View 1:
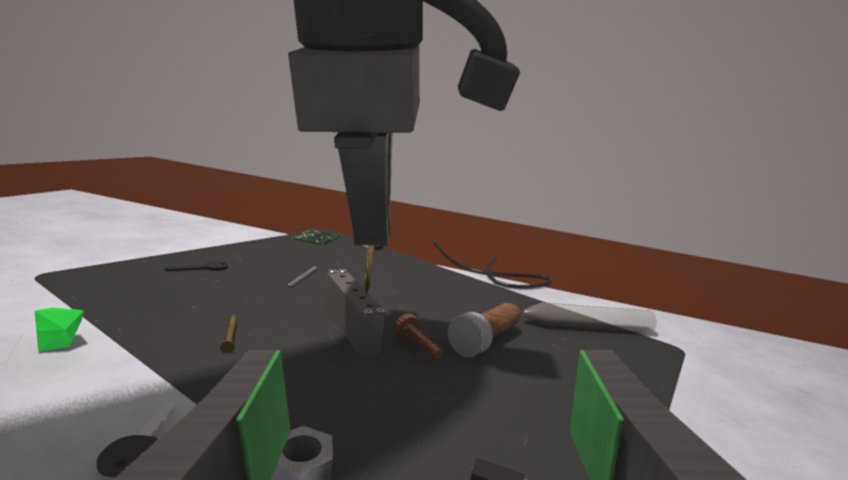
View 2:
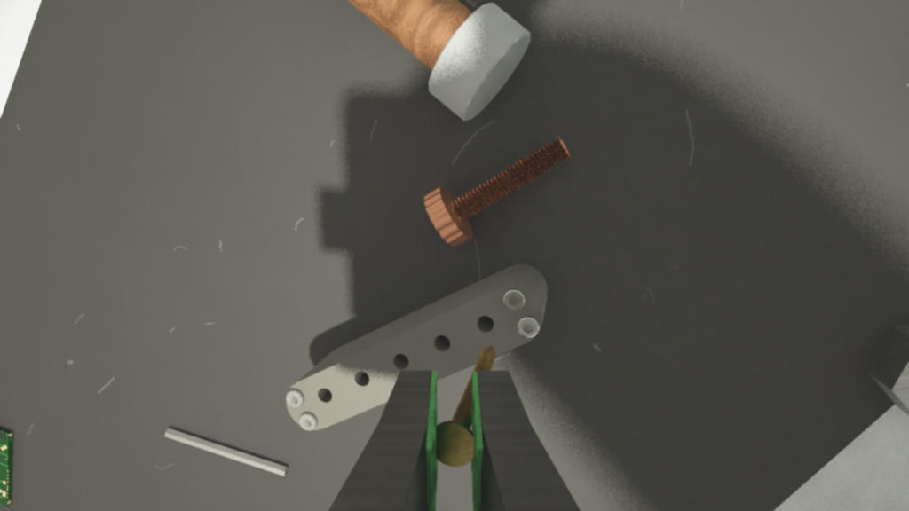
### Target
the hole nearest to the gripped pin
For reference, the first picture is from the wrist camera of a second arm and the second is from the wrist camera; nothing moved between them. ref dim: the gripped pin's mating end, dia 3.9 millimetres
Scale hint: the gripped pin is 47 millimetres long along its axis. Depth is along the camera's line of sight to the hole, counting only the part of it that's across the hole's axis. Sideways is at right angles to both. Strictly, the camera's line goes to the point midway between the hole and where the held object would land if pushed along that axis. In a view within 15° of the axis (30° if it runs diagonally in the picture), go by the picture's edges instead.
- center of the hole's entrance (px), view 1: [369, 305]
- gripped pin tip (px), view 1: [366, 294]
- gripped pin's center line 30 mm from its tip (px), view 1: [370, 251]
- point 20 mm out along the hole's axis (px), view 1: [372, 278]
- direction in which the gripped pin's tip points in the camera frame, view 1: [-0.13, 0.95, 0.27]
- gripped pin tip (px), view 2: [491, 347]
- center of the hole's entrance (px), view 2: [485, 324]
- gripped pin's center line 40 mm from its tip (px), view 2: [460, 424]
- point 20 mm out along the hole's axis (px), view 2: [472, 350]
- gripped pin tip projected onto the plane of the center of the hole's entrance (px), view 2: [496, 334]
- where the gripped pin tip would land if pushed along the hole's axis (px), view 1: [364, 307]

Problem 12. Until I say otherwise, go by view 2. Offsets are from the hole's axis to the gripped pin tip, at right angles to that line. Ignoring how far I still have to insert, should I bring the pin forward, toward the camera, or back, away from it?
I should bring it forward.

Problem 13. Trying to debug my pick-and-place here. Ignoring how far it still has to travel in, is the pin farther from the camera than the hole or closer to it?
Farther

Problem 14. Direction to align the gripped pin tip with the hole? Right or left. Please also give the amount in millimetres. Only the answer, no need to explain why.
left, 4 mm

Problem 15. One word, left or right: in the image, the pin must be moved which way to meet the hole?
left
